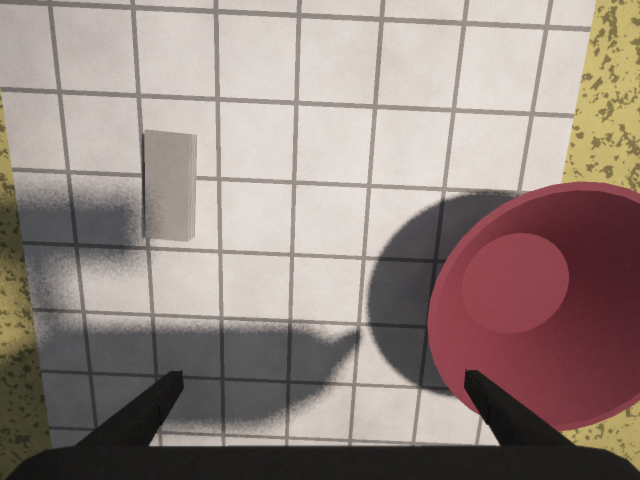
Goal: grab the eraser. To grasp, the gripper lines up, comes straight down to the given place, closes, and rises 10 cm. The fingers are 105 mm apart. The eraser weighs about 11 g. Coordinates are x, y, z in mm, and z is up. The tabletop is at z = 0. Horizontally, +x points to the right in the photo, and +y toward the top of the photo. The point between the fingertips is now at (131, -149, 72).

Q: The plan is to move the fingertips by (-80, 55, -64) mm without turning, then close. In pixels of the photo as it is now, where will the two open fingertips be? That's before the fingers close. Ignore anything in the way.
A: (64, 208) and (269, 207)

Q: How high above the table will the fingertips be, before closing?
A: 8 mm

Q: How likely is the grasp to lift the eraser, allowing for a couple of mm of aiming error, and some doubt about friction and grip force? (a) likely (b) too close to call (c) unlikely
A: a

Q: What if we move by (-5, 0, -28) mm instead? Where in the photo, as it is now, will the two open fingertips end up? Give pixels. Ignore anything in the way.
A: (194, 341) and (428, 340)

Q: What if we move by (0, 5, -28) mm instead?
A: (205, 332) and (441, 331)

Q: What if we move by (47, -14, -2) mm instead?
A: (308, 407) and (580, 407)

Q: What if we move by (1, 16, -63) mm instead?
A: (225, 282) and (424, 281)

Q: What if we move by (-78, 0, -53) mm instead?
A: (69, 317) and (273, 316)

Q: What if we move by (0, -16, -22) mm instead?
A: (204, 382) and (442, 381)

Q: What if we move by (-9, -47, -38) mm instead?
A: (200, 416) and (410, 416)

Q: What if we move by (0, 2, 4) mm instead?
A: (179, 379) and (468, 378)
